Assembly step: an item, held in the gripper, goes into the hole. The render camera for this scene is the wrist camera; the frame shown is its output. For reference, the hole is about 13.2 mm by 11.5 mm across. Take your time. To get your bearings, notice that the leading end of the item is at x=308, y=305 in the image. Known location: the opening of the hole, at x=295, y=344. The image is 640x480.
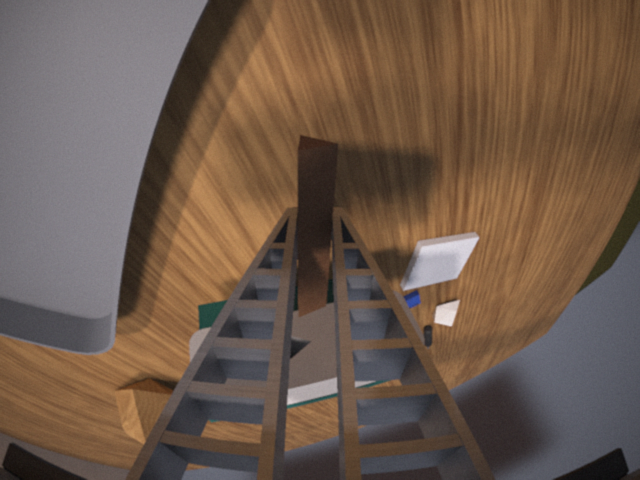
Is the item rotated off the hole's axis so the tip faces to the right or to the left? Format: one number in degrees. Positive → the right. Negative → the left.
-2
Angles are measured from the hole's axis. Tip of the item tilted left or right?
Left
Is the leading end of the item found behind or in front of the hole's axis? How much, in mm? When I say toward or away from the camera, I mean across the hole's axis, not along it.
In front, 0.8 mm
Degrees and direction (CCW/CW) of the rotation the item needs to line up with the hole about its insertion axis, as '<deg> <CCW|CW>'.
16 CCW
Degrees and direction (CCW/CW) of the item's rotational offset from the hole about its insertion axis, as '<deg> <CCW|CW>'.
16 CW
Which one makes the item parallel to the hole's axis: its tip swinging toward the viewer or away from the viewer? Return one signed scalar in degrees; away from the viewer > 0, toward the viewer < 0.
6
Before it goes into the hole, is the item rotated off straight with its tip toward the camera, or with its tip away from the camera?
It's rotated with its tip toward the camera.
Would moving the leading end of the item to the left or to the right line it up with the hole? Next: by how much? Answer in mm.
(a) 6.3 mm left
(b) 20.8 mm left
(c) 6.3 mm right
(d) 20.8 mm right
a
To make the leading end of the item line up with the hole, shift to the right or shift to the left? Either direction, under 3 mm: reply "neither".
Left
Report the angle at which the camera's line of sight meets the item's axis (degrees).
40°
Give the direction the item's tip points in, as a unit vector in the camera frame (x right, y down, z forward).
[-0.04, 0.79, 0.61]
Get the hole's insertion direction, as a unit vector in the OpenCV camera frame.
[-0.01, 0.71, 0.70]
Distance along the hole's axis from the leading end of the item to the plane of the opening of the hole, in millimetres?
32.8 mm
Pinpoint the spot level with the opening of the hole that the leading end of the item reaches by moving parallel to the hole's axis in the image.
x=309, y=345
